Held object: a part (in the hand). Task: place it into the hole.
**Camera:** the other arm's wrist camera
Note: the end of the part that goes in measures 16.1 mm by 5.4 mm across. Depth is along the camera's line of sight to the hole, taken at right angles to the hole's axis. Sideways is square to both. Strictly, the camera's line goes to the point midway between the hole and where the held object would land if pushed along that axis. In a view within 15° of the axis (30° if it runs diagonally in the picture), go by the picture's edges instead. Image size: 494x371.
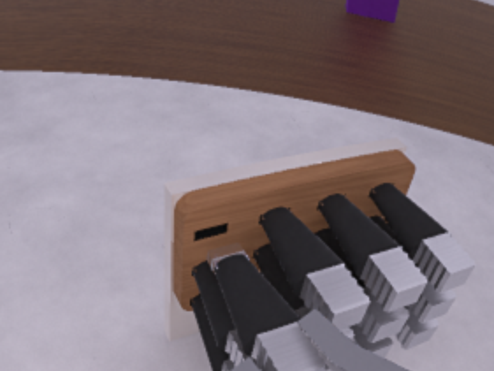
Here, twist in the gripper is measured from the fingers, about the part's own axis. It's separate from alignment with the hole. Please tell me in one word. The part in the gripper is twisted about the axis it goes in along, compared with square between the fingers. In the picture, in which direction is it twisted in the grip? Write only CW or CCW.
CW

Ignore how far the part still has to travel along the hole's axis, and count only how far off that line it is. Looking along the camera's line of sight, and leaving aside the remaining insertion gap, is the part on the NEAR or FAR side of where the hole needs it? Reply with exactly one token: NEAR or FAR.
FAR

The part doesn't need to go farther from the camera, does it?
No, it doesn't.
